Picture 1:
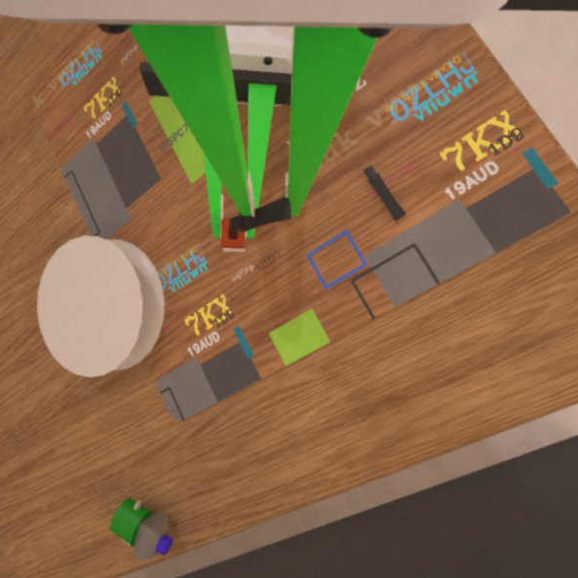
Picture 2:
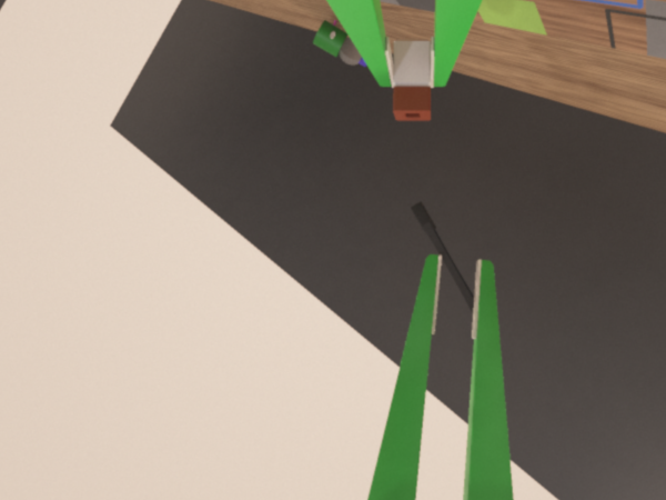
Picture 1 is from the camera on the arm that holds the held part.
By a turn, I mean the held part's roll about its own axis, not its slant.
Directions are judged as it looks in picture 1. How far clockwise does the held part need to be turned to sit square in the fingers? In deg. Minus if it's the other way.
5

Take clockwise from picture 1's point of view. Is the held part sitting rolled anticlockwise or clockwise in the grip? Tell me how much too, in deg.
5° anticlockwise
